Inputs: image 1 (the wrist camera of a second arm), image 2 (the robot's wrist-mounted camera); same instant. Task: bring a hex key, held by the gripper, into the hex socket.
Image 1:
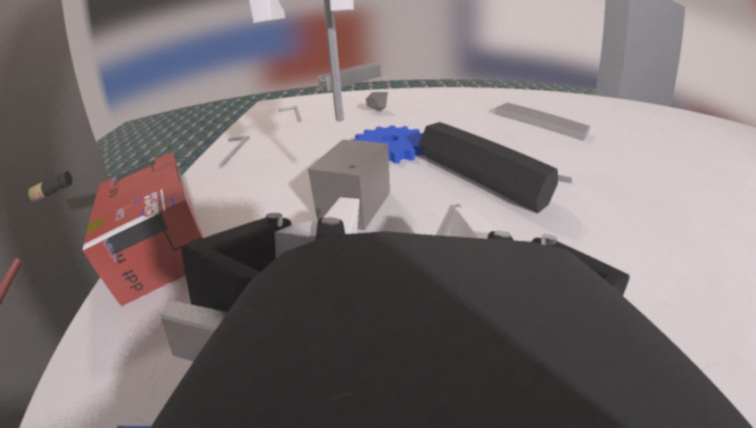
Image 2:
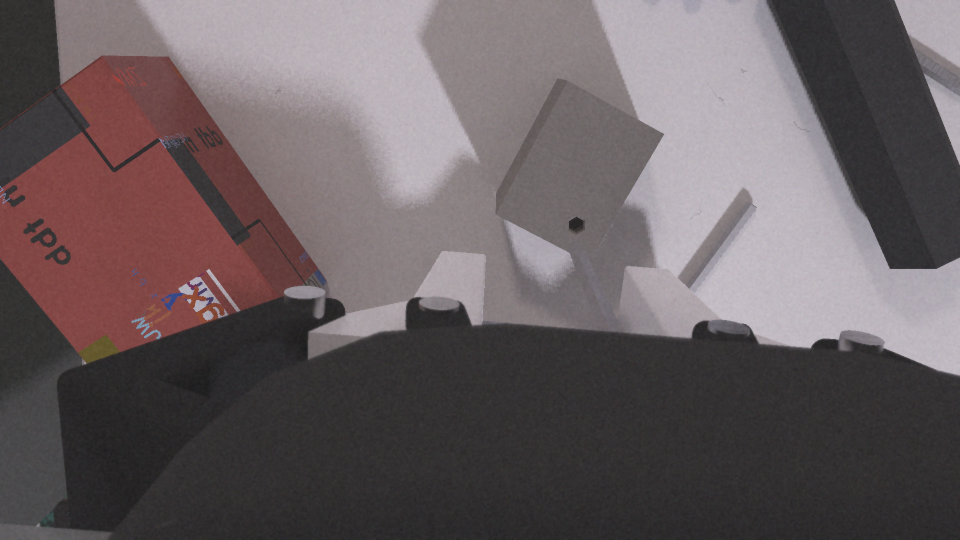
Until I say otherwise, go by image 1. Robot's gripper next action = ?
Twist the hex key 23° clockwise, as seen from its tail end. Move the hex key 2.6 mm to the right. Then guide it straight in.
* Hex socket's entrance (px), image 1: (350, 166)
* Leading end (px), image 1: (339, 120)
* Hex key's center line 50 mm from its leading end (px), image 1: (328, 6)
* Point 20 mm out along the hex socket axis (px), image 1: (346, 126)
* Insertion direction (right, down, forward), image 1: [0.06, 0.82, 0.56]
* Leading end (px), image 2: (575, 247)
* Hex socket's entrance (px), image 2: (576, 224)
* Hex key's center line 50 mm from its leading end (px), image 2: (607, 324)
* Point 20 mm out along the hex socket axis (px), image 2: (585, 243)
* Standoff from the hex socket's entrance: 23.4 mm
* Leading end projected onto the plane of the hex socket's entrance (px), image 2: (566, 225)
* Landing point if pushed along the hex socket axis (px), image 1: (345, 167)
